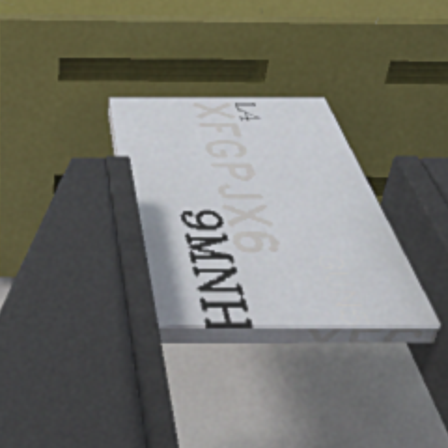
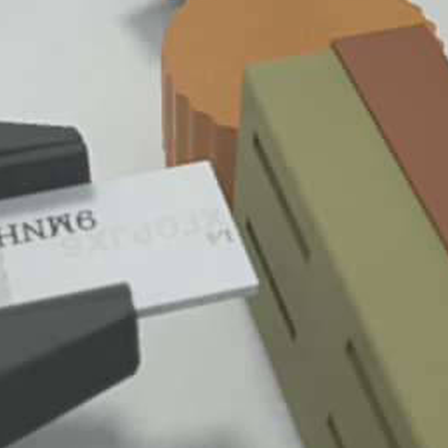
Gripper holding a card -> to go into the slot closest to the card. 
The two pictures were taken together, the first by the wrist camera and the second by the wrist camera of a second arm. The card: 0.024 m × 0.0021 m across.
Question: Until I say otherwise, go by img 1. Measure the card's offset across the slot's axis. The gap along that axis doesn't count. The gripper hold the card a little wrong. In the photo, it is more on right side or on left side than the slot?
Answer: Right side
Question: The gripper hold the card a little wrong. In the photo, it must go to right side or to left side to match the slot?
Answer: Left side
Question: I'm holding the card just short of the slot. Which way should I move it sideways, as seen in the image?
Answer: Left.
